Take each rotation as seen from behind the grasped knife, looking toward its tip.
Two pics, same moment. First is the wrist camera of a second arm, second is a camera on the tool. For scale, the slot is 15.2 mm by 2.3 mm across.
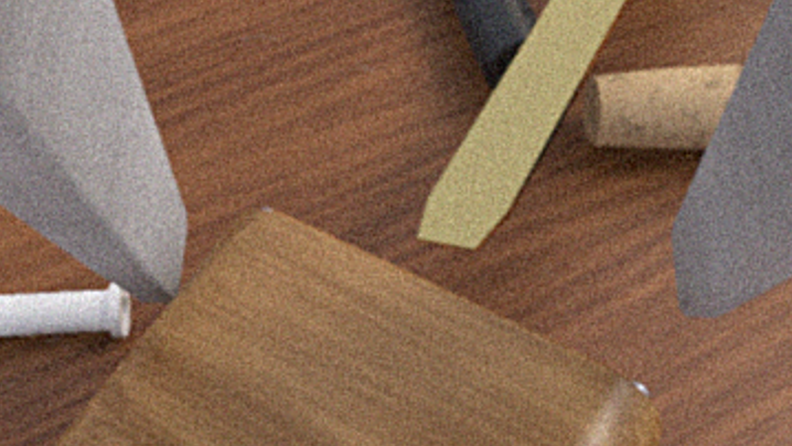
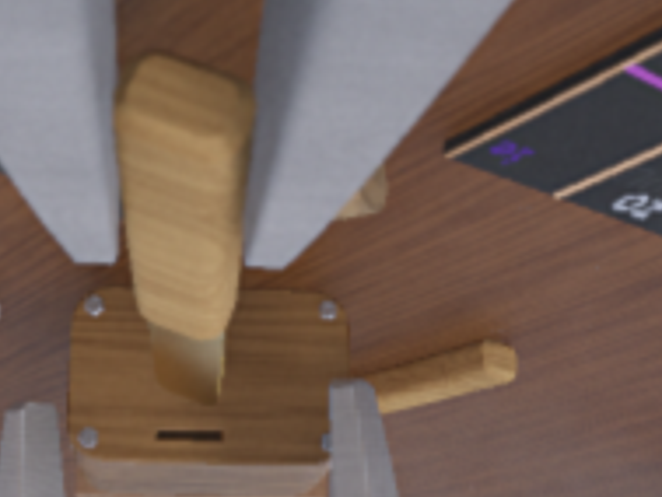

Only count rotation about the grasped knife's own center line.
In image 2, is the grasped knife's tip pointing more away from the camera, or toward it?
away
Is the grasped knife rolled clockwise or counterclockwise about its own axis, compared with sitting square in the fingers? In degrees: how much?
21° clockwise
